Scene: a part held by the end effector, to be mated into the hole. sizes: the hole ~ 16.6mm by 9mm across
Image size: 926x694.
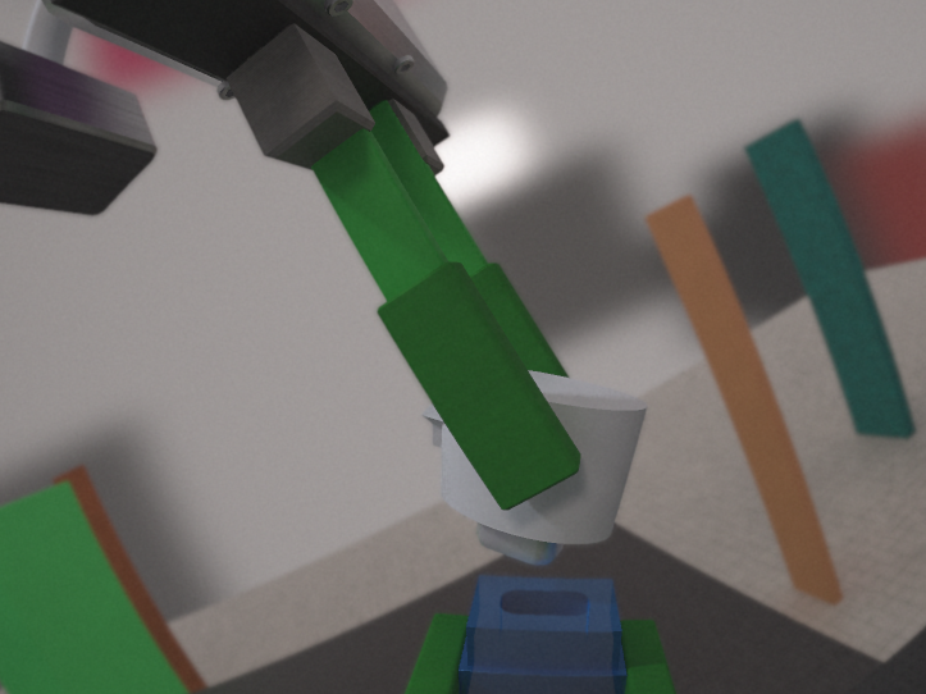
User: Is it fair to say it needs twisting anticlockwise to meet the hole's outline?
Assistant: Yes

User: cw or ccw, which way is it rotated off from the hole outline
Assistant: cw

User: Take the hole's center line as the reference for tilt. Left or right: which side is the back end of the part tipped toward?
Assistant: Right

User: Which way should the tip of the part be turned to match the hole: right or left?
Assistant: Right

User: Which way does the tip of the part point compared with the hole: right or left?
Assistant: Left

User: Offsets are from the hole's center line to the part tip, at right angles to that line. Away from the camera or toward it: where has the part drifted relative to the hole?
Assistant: Away from it

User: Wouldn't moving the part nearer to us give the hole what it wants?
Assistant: Yes

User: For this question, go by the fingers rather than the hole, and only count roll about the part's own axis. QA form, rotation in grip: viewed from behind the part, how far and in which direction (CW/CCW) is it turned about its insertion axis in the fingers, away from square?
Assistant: 20° CW

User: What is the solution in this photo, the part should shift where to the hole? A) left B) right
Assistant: B

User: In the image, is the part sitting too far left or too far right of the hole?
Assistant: Left
